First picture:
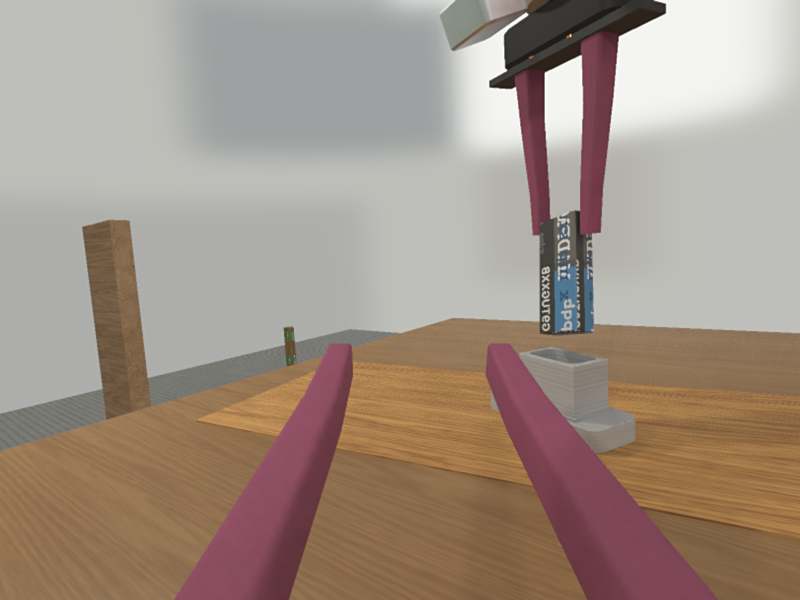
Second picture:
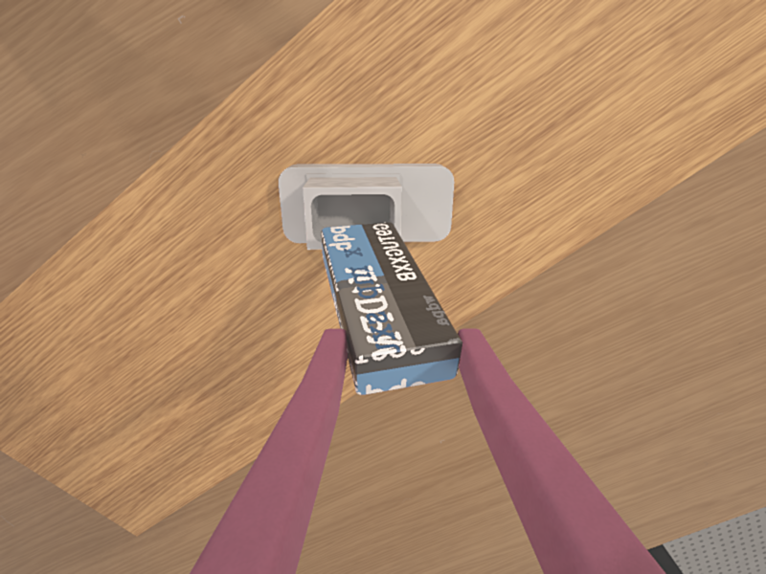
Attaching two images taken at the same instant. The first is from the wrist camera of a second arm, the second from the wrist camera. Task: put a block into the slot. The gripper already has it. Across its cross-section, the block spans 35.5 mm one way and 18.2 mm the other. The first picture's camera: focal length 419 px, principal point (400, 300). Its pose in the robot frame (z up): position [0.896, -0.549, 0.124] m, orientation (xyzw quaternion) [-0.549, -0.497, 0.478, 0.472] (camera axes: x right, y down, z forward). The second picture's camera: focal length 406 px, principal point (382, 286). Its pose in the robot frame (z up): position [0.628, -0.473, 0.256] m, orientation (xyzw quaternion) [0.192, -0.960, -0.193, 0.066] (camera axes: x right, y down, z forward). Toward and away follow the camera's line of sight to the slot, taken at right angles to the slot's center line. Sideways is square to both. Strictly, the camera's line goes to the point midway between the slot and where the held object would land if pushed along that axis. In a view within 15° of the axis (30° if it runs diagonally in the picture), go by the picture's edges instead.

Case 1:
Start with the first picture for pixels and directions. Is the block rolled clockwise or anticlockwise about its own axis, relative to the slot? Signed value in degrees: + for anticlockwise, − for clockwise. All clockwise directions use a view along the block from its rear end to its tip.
0
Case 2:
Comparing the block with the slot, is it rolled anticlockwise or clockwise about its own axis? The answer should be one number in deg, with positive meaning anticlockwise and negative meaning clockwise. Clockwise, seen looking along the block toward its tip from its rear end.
0
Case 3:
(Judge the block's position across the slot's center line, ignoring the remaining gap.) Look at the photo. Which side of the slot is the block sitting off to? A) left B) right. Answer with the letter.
B
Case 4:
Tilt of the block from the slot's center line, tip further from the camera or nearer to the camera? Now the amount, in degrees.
17 degrees nearer
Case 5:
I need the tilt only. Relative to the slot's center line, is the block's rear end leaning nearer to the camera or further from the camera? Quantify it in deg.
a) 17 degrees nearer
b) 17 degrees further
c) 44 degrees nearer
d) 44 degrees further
b
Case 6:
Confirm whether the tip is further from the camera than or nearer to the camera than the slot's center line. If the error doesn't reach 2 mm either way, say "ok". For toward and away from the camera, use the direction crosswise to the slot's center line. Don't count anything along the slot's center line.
Further
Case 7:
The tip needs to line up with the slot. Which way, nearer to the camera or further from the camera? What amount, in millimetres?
7 mm nearer
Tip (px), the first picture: (565, 333)
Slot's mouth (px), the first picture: (561, 355)
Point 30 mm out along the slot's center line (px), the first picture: (560, 313)
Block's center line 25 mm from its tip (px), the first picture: (565, 298)
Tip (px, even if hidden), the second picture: (358, 241)
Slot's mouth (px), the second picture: (353, 219)
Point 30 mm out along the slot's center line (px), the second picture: (352, 235)
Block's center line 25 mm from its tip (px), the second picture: (369, 268)
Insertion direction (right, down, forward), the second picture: [-0.05, -0.40, 0.92]
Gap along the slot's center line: 15 mm
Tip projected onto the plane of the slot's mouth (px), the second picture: (358, 232)
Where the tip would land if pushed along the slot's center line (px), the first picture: (566, 353)
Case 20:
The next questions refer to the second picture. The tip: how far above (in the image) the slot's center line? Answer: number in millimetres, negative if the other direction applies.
-7
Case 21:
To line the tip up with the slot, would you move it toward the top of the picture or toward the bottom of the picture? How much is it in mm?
7 mm up
